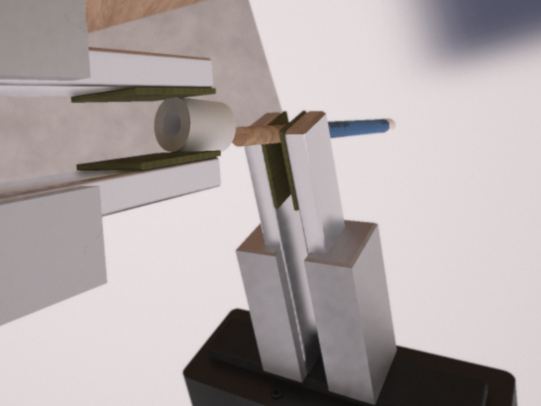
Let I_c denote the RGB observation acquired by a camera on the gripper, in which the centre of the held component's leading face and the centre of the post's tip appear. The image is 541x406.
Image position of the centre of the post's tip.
(238, 136)
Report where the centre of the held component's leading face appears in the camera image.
(217, 127)
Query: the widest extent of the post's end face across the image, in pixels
20
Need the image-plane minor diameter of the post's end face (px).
17
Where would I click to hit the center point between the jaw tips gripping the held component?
(186, 124)
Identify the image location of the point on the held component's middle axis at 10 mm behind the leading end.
(192, 125)
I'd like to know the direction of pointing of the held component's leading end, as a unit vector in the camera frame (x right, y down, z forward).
[0.76, 0.05, 0.65]
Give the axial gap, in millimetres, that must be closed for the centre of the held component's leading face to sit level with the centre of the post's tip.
20.0 mm
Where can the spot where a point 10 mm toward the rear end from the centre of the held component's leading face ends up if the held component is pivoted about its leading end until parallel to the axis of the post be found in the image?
(197, 128)
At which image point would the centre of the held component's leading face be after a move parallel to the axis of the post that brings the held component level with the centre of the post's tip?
(251, 125)
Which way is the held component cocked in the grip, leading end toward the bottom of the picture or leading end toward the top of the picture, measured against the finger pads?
down
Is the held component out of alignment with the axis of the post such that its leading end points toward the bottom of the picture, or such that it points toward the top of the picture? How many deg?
5° down
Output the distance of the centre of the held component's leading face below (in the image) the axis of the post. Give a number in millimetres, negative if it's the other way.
-3.3
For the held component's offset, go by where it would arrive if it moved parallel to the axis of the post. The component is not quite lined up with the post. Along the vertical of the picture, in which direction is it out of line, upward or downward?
Upward
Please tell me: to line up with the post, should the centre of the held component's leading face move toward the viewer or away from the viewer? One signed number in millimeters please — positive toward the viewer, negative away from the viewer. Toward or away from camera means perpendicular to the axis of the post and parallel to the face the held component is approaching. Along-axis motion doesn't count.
-5.1
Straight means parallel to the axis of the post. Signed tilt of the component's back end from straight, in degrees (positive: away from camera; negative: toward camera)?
+10°
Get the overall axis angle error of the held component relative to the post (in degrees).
11
